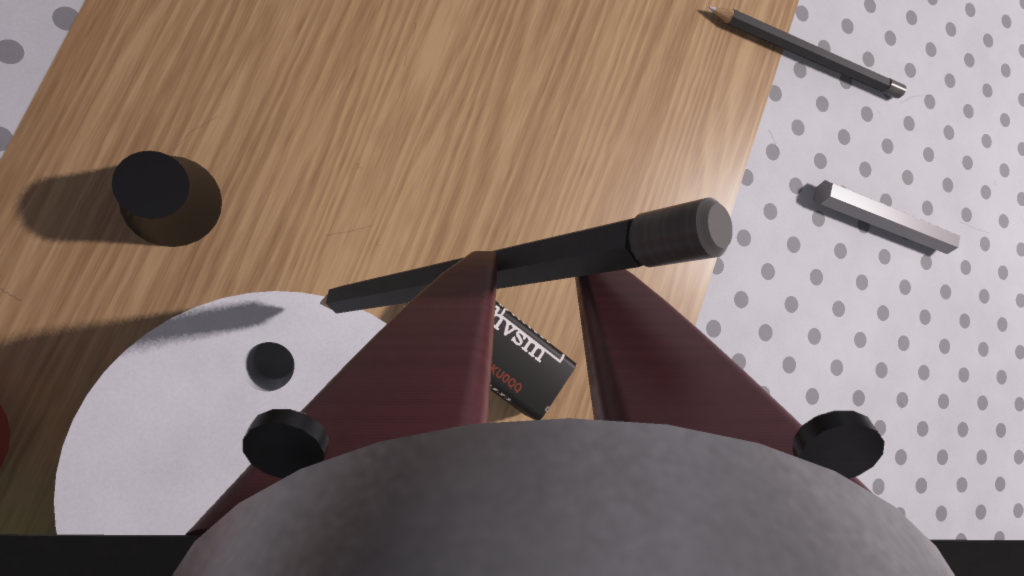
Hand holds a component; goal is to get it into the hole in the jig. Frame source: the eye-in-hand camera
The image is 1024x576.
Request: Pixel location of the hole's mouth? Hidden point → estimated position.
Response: [268, 366]
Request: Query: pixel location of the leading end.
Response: [321, 303]
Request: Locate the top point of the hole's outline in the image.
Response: [268, 342]
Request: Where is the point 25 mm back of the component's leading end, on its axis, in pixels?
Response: [363, 294]
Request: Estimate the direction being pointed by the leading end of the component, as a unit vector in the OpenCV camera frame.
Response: [-0.64, 0.10, 0.76]
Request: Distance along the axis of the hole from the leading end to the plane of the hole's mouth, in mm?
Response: Hard to tell from nearly end-on: about 2 to 21 mm. A side view would help.
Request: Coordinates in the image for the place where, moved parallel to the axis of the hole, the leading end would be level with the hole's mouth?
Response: [320, 303]
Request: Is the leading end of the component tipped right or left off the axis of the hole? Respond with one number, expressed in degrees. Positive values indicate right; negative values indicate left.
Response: -21.9
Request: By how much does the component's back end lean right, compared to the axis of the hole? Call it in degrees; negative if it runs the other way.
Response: 21.9
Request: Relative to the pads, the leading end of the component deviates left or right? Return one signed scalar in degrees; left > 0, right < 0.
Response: 40.9
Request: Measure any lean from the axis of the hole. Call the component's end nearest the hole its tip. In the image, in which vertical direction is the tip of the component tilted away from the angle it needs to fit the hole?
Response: Down
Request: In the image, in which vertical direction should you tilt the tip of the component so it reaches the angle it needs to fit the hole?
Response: Up
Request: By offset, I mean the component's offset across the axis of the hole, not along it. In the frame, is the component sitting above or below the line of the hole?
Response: Above
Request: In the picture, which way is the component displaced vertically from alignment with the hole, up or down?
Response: Up
